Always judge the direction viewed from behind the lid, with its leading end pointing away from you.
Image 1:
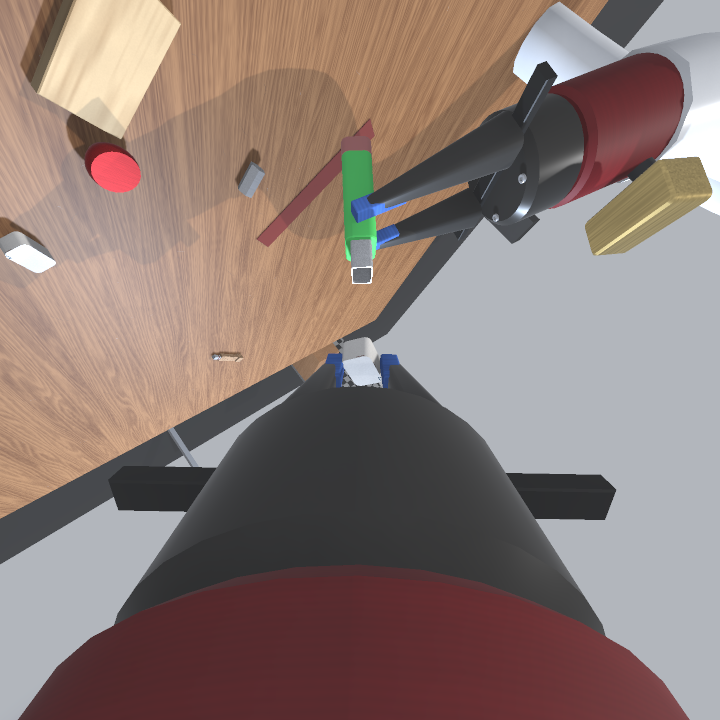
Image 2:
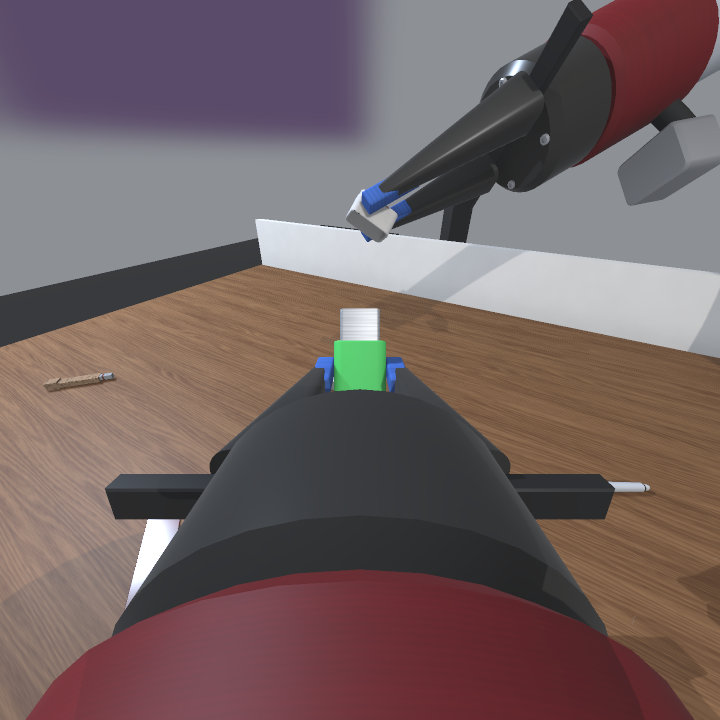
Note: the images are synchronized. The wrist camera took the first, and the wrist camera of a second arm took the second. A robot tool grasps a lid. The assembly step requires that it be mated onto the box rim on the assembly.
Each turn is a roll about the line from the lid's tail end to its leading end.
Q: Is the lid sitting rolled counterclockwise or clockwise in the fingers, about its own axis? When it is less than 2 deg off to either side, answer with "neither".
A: counterclockwise

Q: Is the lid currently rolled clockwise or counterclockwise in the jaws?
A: counterclockwise
